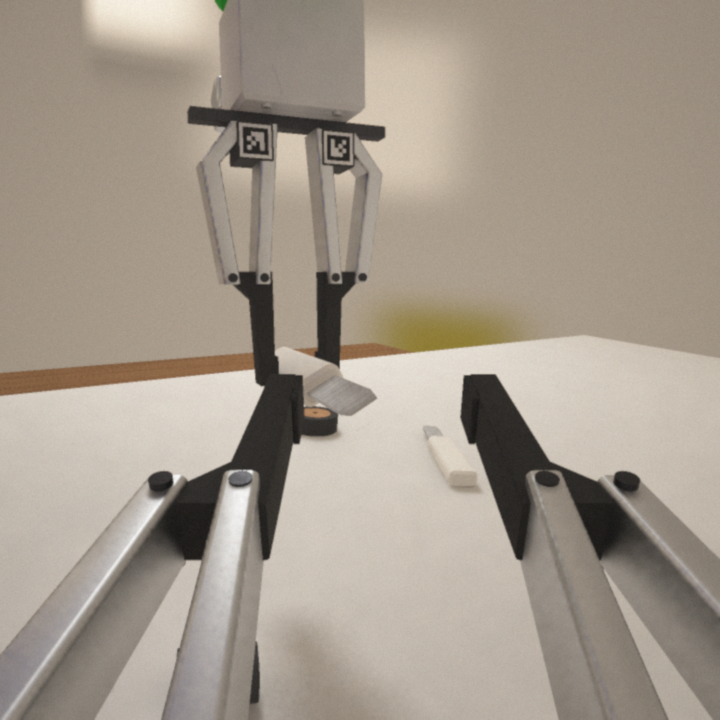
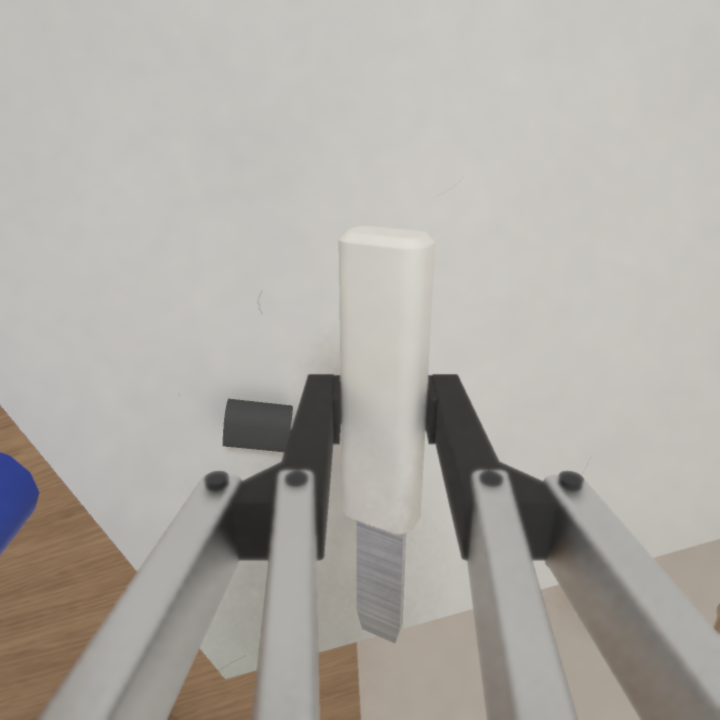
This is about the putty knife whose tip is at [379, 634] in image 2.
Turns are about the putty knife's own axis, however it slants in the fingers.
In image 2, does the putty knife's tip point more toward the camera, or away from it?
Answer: away
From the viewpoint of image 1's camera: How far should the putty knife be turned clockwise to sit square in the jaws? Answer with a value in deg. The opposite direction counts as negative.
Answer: 28.1
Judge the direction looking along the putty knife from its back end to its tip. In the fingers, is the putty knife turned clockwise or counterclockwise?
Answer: clockwise
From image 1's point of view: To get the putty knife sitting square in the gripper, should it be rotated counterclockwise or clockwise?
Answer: clockwise
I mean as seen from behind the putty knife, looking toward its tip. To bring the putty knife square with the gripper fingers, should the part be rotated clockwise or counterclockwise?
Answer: counterclockwise
